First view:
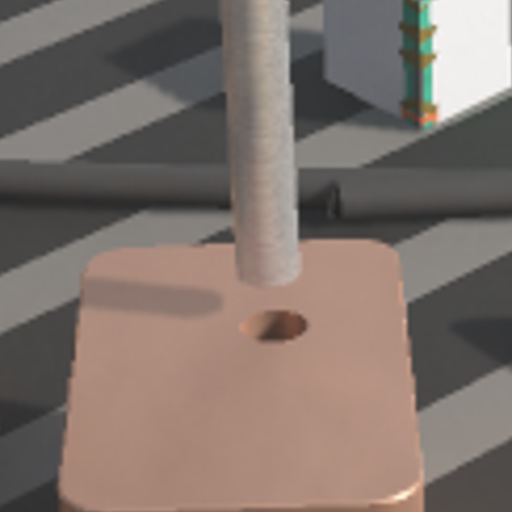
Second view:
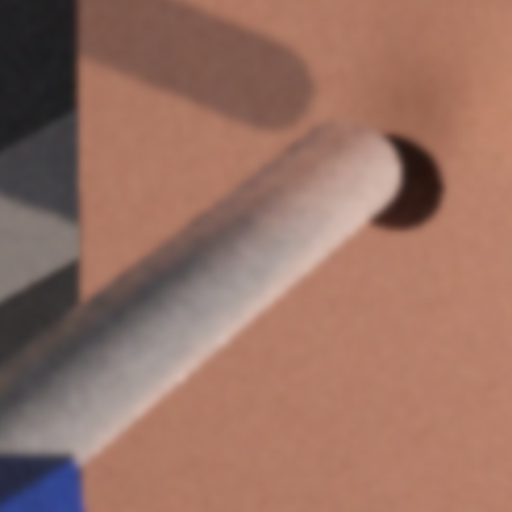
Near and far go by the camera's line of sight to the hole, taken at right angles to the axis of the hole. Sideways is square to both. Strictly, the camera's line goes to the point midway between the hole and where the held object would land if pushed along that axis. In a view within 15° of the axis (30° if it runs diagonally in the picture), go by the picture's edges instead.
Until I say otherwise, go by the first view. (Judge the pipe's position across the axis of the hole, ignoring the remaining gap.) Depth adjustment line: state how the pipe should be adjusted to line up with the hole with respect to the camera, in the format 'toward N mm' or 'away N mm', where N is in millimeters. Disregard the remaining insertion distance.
toward 4 mm
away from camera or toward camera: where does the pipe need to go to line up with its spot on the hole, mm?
toward camera, 4 mm
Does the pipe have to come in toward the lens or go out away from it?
in
